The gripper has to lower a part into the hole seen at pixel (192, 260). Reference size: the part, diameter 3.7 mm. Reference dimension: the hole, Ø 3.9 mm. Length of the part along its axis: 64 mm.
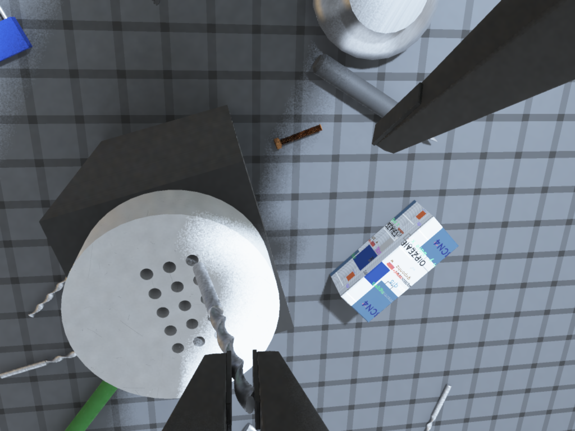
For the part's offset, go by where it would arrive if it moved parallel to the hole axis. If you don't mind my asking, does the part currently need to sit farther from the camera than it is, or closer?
farther
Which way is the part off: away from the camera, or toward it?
toward
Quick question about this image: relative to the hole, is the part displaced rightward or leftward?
It's displaced rightward.
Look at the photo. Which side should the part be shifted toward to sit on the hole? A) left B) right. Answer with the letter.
A
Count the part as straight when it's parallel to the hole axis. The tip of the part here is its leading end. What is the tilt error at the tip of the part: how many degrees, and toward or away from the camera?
5° away from the camera
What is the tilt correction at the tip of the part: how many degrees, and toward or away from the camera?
5° toward the camera
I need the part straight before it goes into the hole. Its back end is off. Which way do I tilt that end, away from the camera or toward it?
Away from the camera.
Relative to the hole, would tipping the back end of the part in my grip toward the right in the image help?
No
